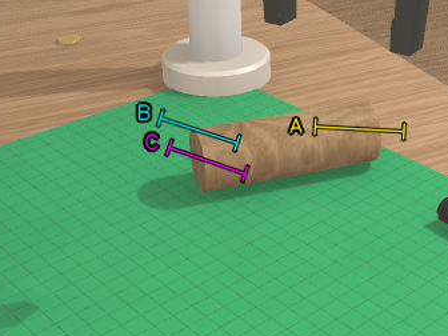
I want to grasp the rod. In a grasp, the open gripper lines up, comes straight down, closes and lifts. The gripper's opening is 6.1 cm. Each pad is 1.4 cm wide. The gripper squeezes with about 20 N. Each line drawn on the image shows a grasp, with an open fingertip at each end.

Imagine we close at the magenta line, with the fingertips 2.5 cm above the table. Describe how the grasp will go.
It slips out as the fingers close.
